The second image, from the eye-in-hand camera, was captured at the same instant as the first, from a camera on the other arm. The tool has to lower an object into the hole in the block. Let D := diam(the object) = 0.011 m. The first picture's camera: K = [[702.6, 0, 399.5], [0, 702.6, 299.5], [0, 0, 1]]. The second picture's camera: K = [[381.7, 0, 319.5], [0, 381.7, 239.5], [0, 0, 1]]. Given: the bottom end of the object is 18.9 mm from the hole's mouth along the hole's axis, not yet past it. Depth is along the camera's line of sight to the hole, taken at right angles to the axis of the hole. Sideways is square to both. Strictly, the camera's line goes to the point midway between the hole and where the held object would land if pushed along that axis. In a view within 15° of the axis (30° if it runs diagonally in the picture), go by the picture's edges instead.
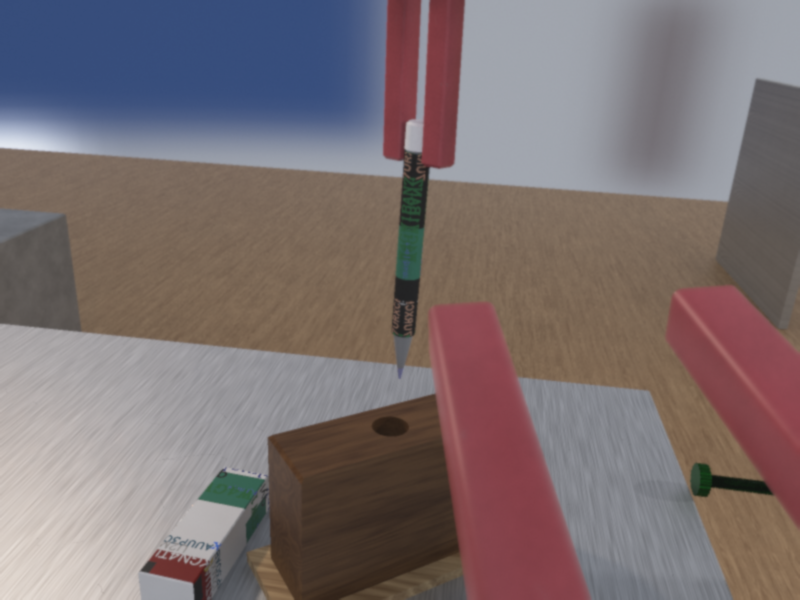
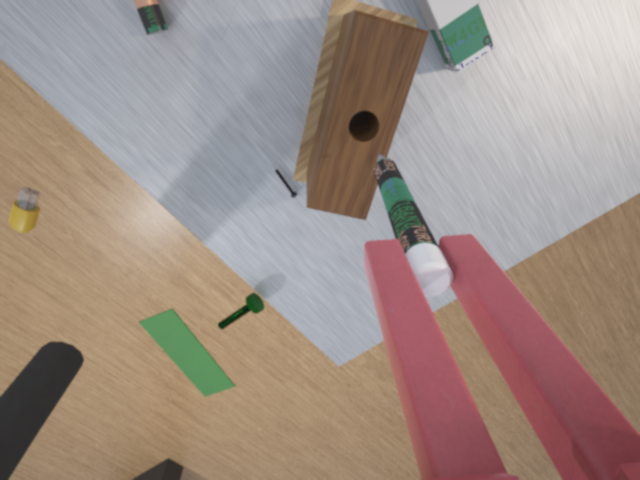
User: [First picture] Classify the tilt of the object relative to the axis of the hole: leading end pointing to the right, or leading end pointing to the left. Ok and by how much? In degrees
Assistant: Left, 1 degree
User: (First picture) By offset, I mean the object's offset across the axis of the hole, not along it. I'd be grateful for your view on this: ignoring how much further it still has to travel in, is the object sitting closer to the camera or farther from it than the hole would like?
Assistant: farther
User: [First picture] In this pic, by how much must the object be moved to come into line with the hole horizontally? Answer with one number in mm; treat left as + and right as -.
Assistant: +3.2 mm
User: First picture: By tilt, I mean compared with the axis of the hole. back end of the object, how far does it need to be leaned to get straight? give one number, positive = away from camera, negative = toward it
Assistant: +3°
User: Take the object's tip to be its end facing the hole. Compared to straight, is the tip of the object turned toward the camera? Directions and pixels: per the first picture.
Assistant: No
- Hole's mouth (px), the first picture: (390, 426)
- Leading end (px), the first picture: (399, 378)
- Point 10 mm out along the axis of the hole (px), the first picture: (391, 407)
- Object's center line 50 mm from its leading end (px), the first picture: (407, 281)
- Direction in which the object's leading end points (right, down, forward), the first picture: [-0.07, 0.91, 0.42]
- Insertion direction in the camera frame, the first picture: [-0.05, 0.93, 0.37]
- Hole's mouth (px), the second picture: (363, 126)
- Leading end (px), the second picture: (379, 155)
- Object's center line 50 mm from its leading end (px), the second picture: (392, 187)
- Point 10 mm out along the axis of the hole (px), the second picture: (366, 130)
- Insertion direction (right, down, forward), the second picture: [-0.03, -0.48, 0.87]
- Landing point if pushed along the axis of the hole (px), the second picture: (373, 145)
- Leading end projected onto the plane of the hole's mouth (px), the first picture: (397, 413)
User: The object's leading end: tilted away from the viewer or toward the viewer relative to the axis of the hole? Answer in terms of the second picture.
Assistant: Away
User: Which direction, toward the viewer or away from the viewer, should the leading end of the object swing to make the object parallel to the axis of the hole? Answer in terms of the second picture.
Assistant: Toward
